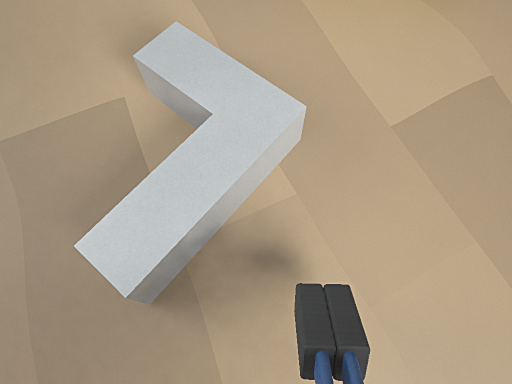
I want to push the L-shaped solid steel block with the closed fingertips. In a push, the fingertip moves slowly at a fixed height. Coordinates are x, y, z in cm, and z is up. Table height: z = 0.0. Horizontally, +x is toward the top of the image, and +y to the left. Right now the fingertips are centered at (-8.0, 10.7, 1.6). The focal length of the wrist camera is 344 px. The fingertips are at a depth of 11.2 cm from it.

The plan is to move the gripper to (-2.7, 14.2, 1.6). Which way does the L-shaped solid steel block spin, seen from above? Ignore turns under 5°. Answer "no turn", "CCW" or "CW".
no turn
